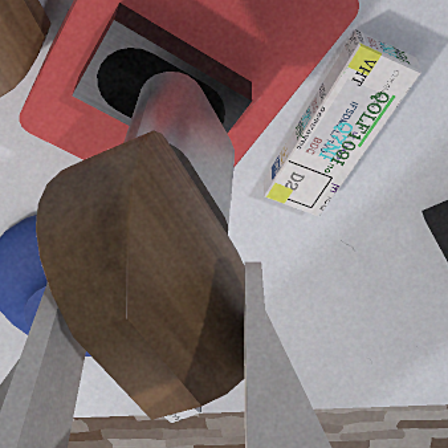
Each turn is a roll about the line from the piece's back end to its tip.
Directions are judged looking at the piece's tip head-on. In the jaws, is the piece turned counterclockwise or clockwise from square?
clockwise
